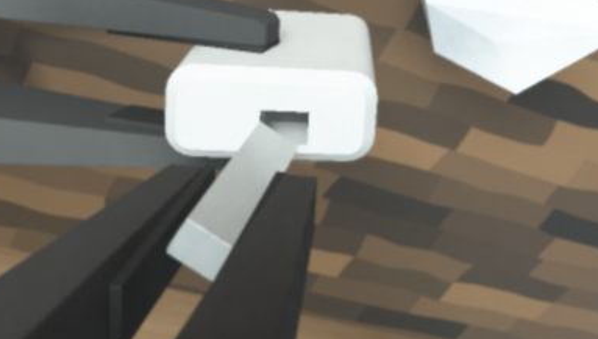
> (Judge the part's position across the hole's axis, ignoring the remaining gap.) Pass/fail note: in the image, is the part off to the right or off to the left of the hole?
Off to the left
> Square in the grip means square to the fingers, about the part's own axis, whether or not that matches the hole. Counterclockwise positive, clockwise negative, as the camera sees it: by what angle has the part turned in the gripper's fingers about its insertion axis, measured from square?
-30°
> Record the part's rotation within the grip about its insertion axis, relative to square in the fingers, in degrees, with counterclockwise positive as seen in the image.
-30°
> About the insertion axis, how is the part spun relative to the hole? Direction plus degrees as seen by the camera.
CW 30°
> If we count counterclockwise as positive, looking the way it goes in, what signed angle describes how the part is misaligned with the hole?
-30°
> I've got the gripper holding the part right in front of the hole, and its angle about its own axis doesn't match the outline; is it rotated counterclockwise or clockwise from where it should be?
It's rotated 30° clockwise from where it should be.
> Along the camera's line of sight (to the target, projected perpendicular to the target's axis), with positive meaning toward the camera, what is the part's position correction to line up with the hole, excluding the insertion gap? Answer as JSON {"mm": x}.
{"mm": 2}
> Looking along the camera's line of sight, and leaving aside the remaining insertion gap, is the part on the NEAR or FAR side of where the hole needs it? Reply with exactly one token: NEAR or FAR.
FAR
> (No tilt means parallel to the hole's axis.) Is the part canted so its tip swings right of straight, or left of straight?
Right
